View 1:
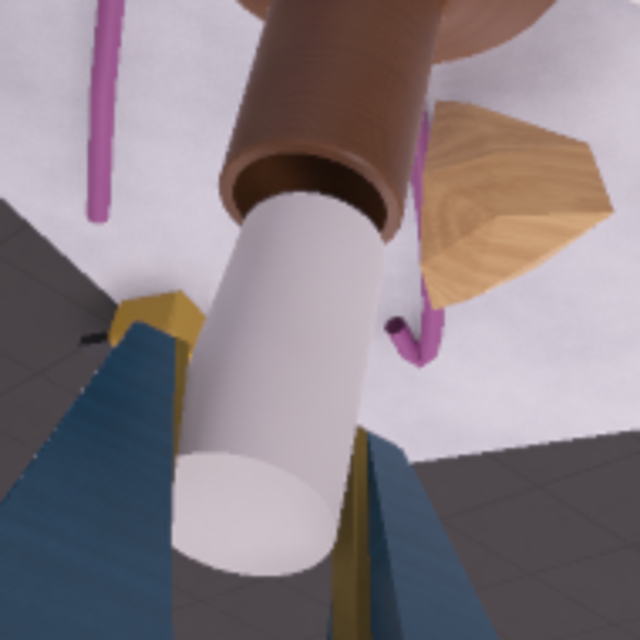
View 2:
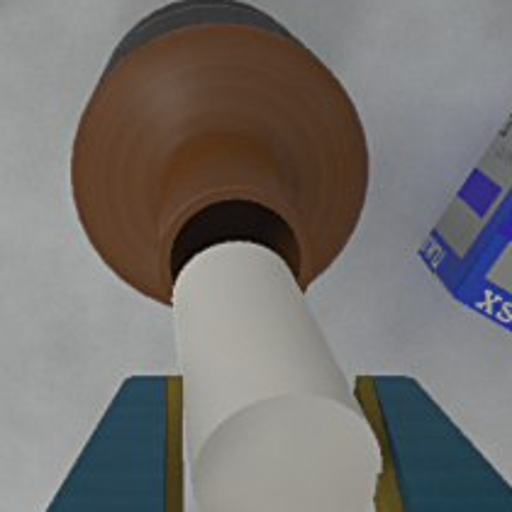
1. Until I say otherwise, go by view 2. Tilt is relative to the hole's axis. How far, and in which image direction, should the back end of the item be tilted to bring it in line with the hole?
4° to the left

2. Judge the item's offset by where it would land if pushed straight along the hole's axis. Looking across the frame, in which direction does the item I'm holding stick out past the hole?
To the left.

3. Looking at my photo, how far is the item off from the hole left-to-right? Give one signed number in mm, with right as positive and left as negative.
-1.0 mm

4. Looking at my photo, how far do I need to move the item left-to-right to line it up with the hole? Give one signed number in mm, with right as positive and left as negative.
+1.0 mm

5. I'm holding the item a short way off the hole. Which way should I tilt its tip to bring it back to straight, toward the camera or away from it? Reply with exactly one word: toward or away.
away

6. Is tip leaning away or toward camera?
toward

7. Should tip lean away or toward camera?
away

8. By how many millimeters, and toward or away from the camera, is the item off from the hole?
2.5 mm away from the camera.
